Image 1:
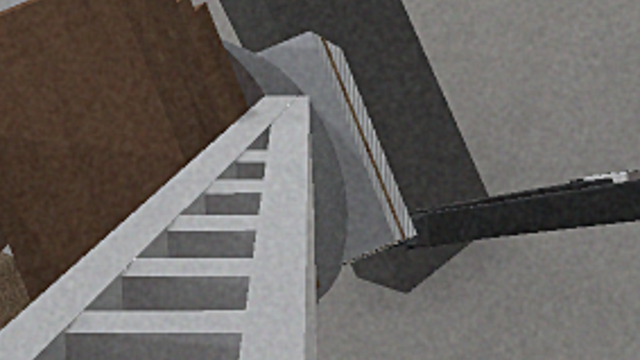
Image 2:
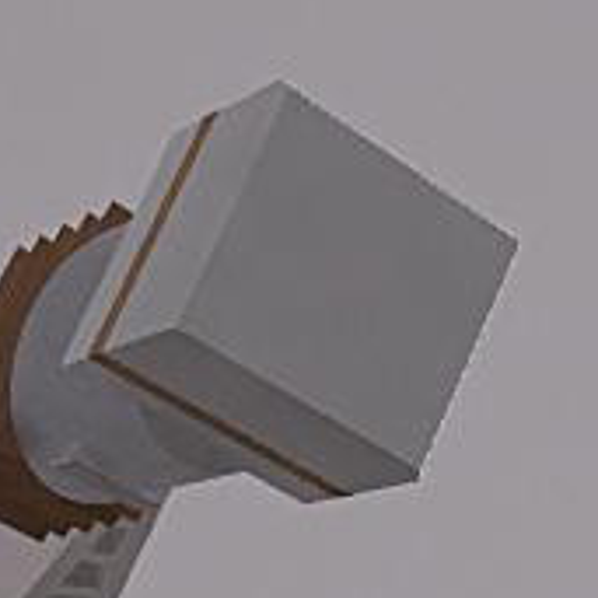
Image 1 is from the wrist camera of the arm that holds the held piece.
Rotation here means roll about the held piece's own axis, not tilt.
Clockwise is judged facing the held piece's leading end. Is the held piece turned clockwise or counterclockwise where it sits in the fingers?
clockwise

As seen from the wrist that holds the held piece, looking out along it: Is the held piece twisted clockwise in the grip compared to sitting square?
no

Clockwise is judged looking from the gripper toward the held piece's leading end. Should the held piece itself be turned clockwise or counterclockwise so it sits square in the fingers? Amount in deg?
clockwise, 22.3°
